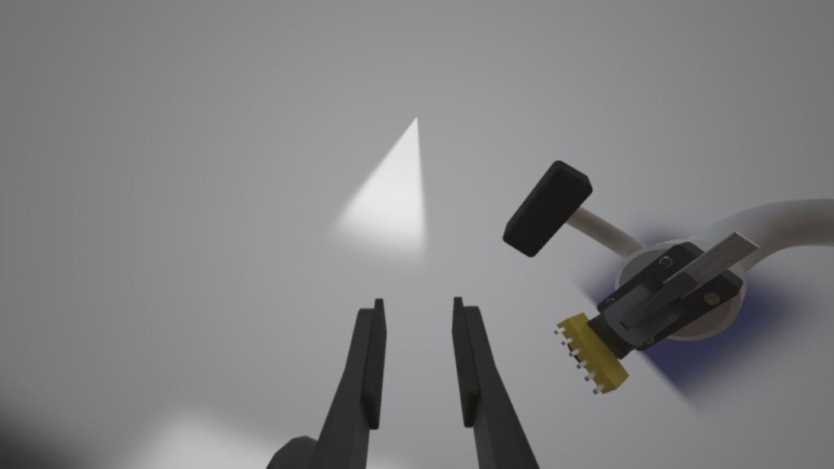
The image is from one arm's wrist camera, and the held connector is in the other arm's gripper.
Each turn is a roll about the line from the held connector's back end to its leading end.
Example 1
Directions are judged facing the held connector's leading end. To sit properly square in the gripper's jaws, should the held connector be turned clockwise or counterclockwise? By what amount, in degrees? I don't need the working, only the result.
Counterclockwise, 8 degrees

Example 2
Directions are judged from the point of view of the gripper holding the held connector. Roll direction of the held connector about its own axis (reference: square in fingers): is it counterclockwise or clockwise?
Counterclockwise

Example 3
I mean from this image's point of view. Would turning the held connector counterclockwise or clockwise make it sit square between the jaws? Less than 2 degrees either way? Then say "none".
Counterclockwise

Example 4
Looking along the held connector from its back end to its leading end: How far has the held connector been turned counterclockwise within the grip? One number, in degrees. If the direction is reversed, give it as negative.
8
